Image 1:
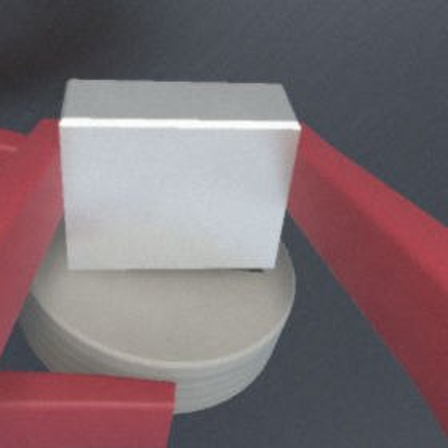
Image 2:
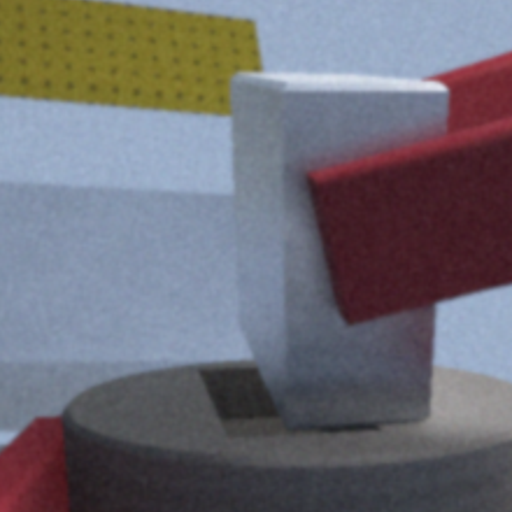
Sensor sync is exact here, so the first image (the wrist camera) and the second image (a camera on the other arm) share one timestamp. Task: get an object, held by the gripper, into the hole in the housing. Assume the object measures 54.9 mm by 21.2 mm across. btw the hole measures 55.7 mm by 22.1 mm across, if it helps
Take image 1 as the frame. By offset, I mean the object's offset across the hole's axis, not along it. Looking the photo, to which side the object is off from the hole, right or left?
Right

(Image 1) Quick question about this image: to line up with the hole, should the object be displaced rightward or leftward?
It should be displaced leftward.

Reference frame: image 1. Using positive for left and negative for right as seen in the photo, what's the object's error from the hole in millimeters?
-1.6 mm

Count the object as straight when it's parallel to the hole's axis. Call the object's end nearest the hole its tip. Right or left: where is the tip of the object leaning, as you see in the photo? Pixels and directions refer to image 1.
right

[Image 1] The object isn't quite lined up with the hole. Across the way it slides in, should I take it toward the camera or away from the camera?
away

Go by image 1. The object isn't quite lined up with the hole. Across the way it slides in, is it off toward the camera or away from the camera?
toward
